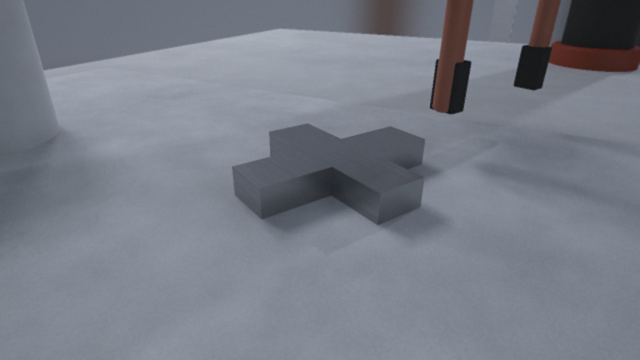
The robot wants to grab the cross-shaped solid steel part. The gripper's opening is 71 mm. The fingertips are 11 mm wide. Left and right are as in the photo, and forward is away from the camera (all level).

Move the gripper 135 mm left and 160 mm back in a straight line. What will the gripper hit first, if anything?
Nothing
